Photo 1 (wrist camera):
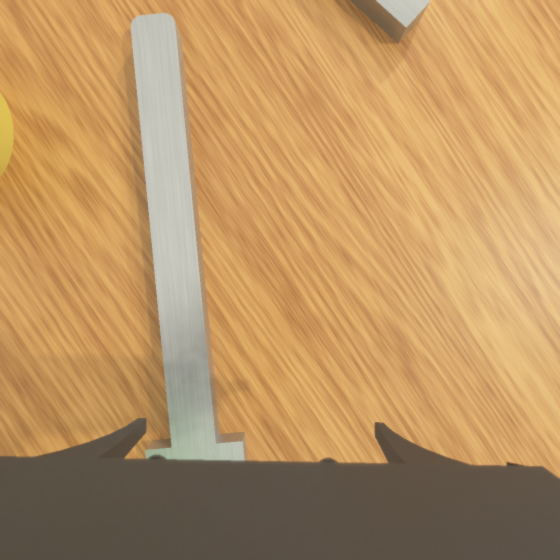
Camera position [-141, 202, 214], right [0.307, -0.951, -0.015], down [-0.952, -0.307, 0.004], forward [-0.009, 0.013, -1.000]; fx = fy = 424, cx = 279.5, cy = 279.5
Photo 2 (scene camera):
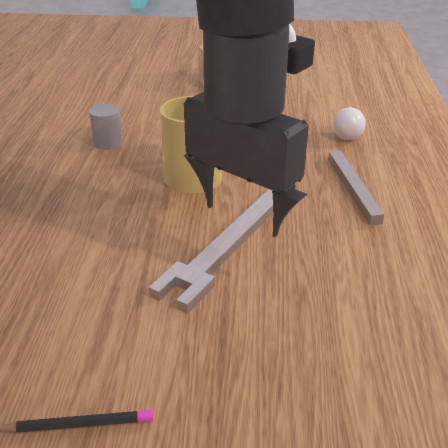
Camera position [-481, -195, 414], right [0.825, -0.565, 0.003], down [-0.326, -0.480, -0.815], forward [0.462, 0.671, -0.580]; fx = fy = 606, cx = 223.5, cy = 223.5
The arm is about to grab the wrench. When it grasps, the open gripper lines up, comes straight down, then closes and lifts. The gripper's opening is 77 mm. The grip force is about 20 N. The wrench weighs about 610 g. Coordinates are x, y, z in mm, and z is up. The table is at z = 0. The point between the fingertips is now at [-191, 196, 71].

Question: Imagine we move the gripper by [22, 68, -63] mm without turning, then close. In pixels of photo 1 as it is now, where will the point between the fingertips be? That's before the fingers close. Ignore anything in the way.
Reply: [148, 295]

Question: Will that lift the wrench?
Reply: Yes

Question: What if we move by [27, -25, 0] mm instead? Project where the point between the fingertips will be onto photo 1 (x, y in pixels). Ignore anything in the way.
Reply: [356, 375]

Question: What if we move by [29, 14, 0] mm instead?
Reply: [247, 332]

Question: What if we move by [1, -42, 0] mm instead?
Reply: [378, 463]

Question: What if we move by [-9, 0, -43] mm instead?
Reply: [259, 412]

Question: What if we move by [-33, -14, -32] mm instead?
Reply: [271, 486]

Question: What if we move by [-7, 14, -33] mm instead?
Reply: [227, 404]
